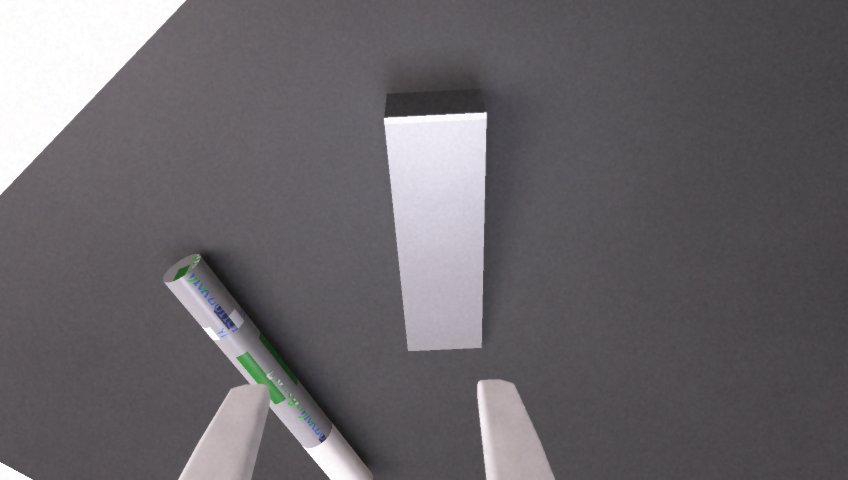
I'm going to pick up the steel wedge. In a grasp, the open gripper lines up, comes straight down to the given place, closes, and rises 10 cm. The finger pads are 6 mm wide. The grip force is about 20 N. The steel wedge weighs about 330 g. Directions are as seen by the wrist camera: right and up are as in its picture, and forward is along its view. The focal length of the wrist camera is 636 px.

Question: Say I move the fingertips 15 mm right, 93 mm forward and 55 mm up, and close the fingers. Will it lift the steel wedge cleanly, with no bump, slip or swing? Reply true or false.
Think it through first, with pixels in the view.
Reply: Open fingertips: [379, 165] and [497, 163]
Their height above the table: 8 mm
Way in: clear.
The fingers overlap it by 10 mm from their tips.
Width at the pads: 30 mm
Once gripped, the pads press on it head-on.
Weight: about 330 g
Center of mass: [438, 211], 19 mm horizontally from the middle of where it's gripped
The pads can hold that.
Answer: true
